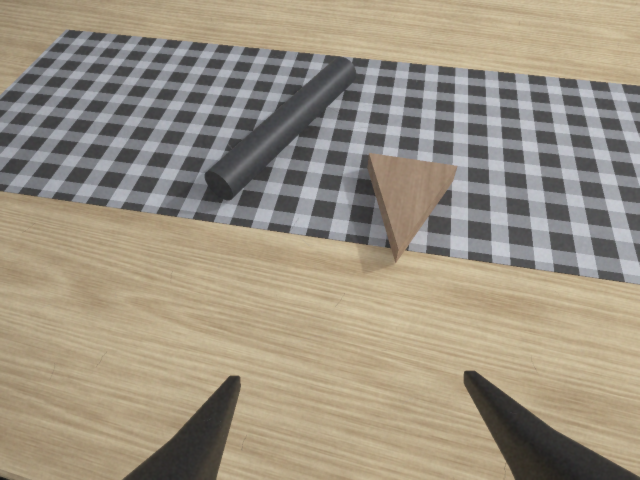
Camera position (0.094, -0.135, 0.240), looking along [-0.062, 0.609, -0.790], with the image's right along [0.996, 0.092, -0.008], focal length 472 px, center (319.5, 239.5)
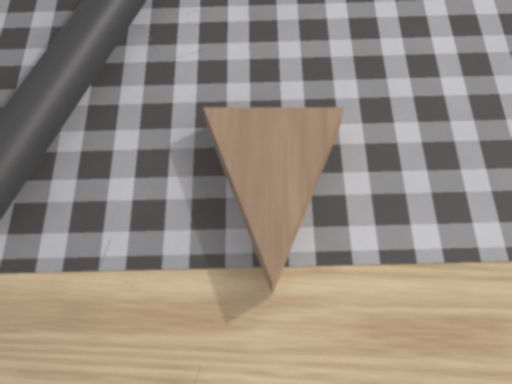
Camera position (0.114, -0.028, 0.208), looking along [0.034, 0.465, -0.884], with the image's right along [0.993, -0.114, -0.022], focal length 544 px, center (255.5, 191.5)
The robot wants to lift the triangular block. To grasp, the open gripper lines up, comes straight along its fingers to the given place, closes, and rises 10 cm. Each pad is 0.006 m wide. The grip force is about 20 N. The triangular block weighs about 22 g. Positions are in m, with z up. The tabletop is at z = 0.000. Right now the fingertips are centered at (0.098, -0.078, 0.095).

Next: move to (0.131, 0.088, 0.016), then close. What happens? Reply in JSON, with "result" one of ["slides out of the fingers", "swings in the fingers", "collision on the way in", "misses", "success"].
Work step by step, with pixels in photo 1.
Open fingertips: (356, 186) and (463, 184)
Their height above the table: 0.016 m
Way in: clear.
The fingers overlap it by 0.002 m from their tips.
They meet a corner or a slope.
That's too steep for friction to hold.
Answer: {"result": "slides out of the fingers"}
